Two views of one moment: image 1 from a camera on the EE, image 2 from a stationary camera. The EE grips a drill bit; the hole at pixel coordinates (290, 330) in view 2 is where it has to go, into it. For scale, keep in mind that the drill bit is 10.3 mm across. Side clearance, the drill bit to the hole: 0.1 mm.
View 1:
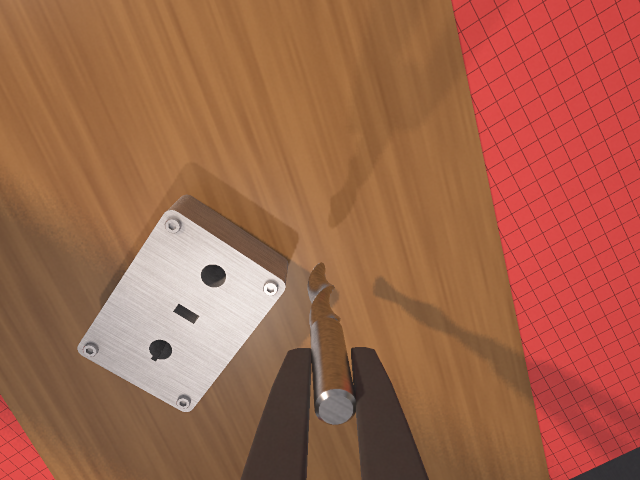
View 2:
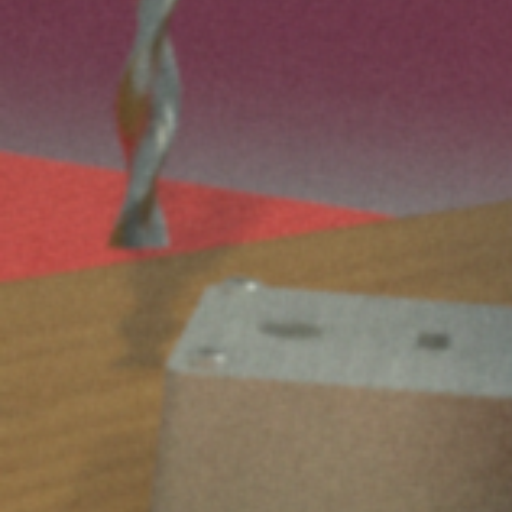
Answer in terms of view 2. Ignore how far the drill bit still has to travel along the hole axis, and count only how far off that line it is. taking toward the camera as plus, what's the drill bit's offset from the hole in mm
-36.1 mm

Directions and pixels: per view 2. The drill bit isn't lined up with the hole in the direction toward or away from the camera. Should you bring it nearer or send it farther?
Nearer

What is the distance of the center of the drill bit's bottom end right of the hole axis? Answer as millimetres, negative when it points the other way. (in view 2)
-24.6

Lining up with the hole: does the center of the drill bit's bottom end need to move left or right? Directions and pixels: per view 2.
right

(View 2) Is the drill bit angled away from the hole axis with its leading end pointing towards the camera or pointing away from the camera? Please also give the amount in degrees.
towards, 1°

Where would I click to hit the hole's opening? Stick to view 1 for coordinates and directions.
(213, 276)

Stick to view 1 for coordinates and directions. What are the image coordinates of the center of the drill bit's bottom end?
(319, 273)

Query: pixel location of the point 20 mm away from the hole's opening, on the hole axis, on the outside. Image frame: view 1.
(202, 297)

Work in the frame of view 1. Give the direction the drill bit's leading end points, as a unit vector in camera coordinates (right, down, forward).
[-0.05, -0.31, 0.95]

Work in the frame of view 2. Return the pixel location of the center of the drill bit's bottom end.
(137, 246)

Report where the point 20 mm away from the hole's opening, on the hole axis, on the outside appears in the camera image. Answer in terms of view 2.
(305, 200)

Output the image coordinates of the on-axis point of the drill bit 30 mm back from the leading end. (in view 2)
(150, 63)

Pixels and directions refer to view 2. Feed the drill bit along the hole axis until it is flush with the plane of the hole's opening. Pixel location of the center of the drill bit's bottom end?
(134, 267)

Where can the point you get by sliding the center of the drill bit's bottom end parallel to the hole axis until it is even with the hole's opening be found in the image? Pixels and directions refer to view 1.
(319, 270)
